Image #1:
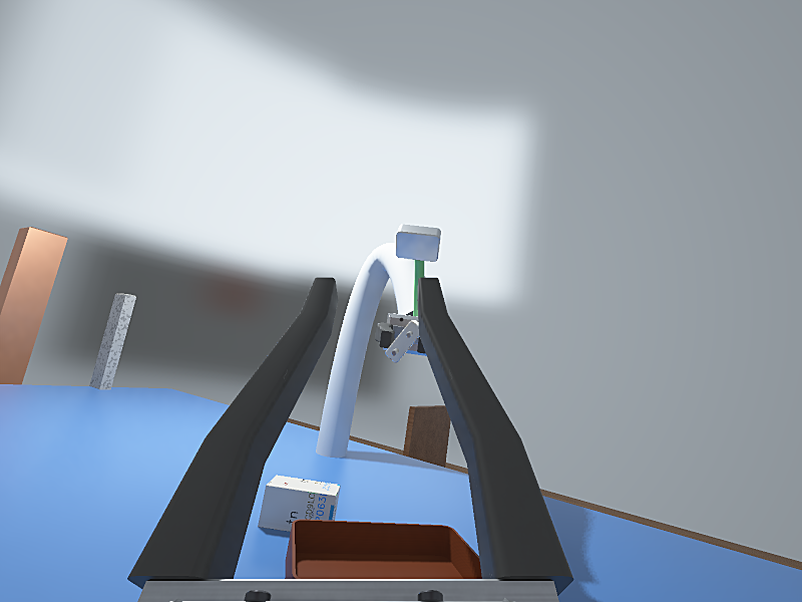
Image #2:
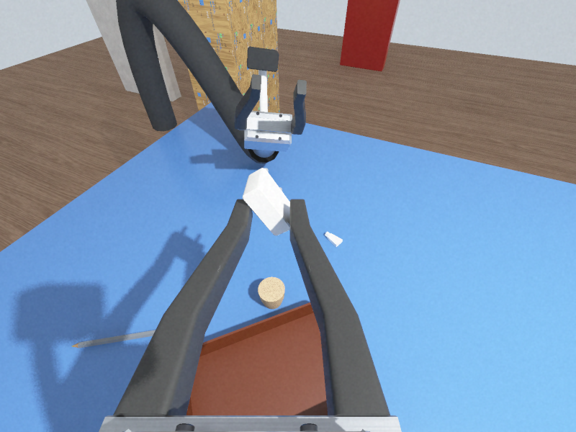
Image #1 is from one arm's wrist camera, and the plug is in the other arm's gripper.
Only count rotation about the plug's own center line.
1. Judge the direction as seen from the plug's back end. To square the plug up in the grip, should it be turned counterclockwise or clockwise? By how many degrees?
clockwise, 32°
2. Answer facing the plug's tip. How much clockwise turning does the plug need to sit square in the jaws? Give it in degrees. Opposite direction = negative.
-32
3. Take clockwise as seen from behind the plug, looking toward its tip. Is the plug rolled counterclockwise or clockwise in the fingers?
counterclockwise
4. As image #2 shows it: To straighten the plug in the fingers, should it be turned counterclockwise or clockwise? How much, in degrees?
clockwise, 32°
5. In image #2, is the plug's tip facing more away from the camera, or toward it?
away
